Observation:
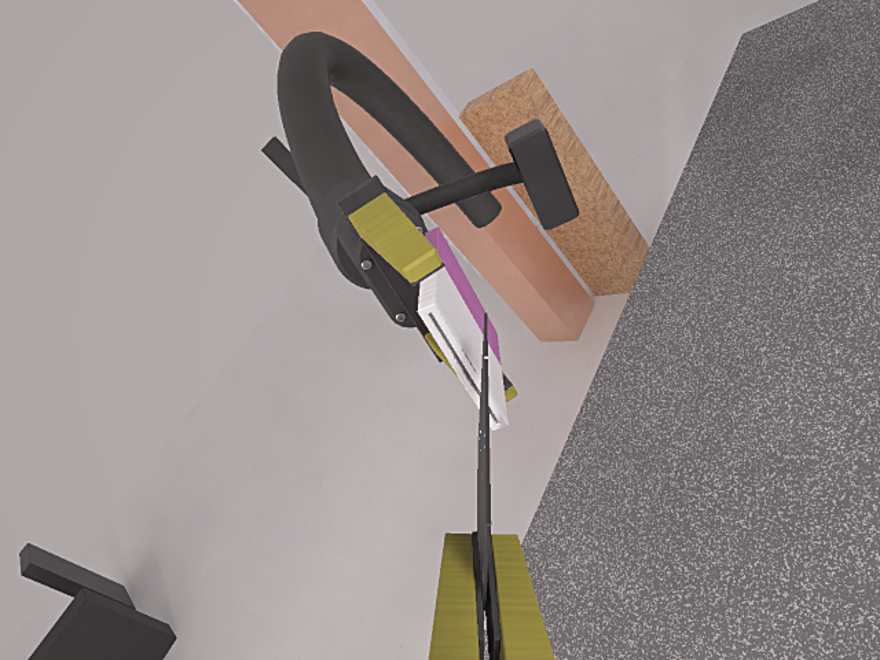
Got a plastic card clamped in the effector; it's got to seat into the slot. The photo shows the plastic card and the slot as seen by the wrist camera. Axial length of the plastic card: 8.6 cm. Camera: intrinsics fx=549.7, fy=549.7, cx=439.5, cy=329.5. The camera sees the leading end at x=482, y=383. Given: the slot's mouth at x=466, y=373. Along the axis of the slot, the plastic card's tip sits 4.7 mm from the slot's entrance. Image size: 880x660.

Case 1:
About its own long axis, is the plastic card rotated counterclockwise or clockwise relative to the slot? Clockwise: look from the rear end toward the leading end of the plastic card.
Clockwise
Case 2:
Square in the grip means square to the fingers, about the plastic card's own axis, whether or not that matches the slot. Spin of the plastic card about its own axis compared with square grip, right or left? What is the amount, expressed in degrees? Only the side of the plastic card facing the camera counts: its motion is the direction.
0°
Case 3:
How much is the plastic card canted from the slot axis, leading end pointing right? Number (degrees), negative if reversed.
2
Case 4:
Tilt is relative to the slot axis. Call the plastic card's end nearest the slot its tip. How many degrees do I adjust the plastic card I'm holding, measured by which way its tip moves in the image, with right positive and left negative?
-2°
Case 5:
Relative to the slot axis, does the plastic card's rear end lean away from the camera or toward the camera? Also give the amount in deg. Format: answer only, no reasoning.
Toward, 6°
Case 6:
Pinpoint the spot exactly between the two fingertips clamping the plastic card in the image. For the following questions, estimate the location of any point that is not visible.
x=480, y=554
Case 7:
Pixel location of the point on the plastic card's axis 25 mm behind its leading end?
x=482, y=429
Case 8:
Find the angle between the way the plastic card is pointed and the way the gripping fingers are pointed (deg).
9°
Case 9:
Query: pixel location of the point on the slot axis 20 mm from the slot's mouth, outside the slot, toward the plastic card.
x=467, y=412
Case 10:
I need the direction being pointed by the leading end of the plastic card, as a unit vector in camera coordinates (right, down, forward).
[0.07, -0.47, 0.88]
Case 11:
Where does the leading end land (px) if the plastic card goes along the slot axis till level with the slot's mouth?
x=481, y=374
